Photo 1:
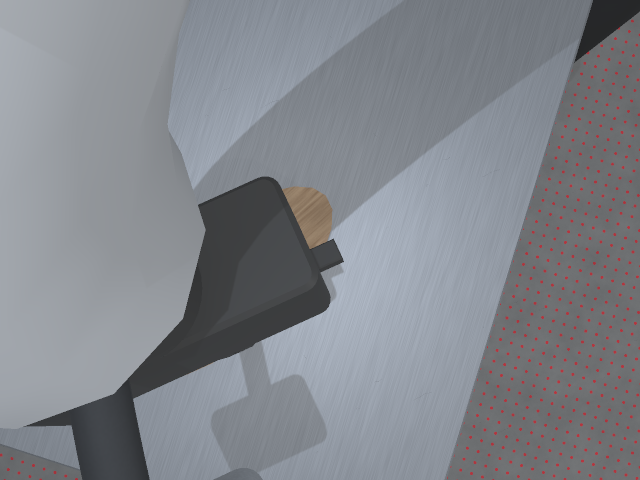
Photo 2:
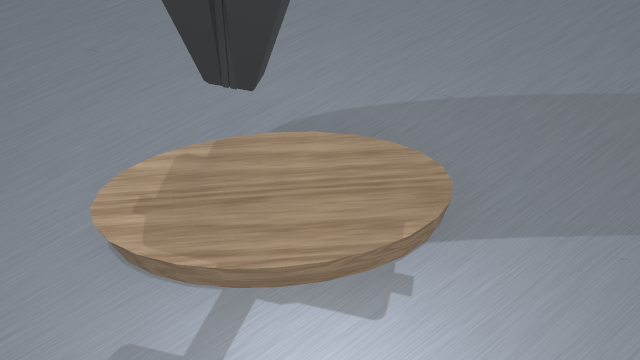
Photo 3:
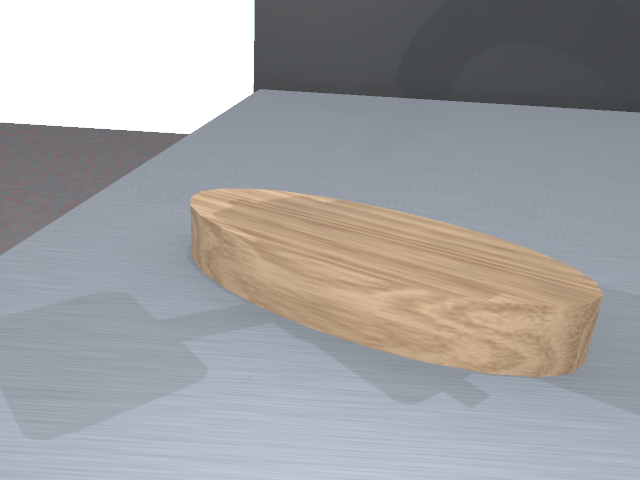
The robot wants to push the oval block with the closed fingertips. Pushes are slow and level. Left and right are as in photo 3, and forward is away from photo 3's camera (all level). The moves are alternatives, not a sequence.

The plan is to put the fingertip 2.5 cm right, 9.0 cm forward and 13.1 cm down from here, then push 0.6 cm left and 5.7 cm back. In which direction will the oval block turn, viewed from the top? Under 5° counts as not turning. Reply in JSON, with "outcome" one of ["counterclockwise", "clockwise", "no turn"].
{"outcome": "no turn"}

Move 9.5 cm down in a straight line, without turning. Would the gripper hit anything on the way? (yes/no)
no
